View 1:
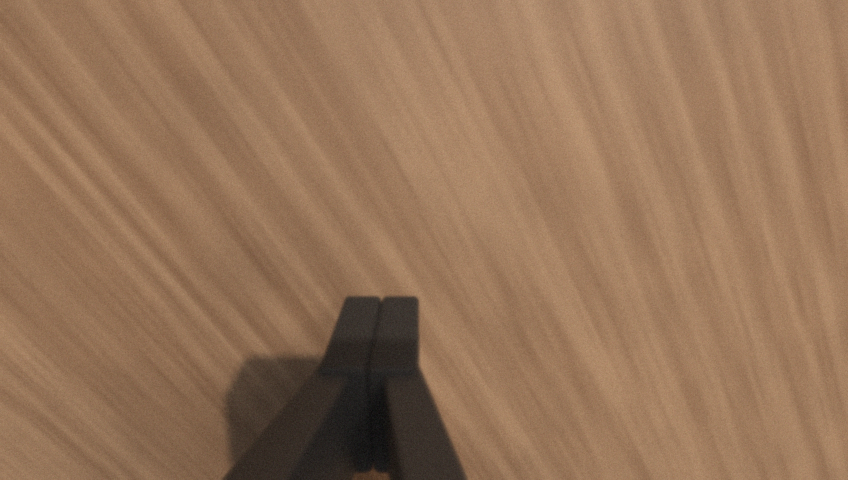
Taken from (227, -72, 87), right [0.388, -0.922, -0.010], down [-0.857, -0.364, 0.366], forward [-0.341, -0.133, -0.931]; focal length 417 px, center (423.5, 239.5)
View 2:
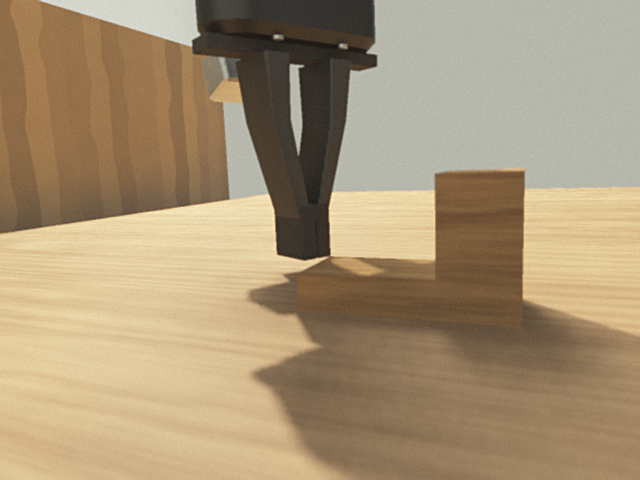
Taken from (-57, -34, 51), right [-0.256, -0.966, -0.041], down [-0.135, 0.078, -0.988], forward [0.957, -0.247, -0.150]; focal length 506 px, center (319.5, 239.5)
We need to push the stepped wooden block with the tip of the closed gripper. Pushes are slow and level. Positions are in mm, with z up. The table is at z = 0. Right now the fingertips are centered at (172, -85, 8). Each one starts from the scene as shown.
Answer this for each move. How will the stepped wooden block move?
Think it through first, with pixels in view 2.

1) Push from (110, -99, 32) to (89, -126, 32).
Center of mass: (442, 257)
Path: (379, 215) to (481, 215)
The line of the push goes through the center of mass.
That leaves almost no lever to turn it.
Answer: It slides along with almost no turn.

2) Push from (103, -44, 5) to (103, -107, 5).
Center of mass: (442, 257)
Path: (228, 311) to (408, 291)
Looking along the push, its line passes 7 mm left of the center of mass.
Pushing on the left turns it clockwise.
Answer: It slides, and turns clockwise by about 30° (seen from above).

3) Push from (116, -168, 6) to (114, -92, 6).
Center of mass: (442, 257)
Path: (534, 266) to (358, 286)
Looking along the push, its line passes 18 mm right of the center of mass.
Pushing on the right turns it counterclockwise.
Answer: It slides, and turns counterclockwise by about 20° (seen from above).

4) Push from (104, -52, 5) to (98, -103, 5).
Center of mass: (442, 257)
Path: (253, 306) to (403, 294)
The line of the push goes through the center of mass.
The fingertip meets that side 60° from head-on, so it slides along it, and the force ends up left of the center of mass.
That turns it clockwise.
Answer: It slides, and turns clockwise by about 30° (seen from above).

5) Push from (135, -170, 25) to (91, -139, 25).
Center of mass: (442, 257)
Path: (510, 214) to (511, 232)
Looking along the push, its line passes 22 mm left of the center of mass.
Pushing on the left turns it clockwise.
Answer: It slides, and turns clockwise by about 25° (seen from above).

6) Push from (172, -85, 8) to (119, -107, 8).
Center of mass: (442, 257)
Path: (303, 255) to (392, 273)
Looking along the push, its line passes 1 mm left of the center of mass.
The fingertip meets that side 60° from head-on, so it slides along it, and the force ends up right of the center of mass.
That turns it counterclockwise.
Answer: It slides, and turns counterclockwise by about 25° (seen from above).

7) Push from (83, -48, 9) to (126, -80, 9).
Center of mass: (442, 257)
Path: (247, 315) to (319, 274)
Looking along the push, its line passes 47 mm left of the center of mass.
Pushing on the left turns it clockwise.
Answer: It slides, and turns clockwise by about 25° (seen from above).

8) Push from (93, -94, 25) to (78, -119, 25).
Center of mass: (442, 257)
Path: (383, 240) to (479, 240)
Looking along the push, its line passes 14 mm right of the center of mass.
Pushing on the right turns it counterclockwise.
Answer: It slides, and turns counterclockwise by about 40° (seen from above).
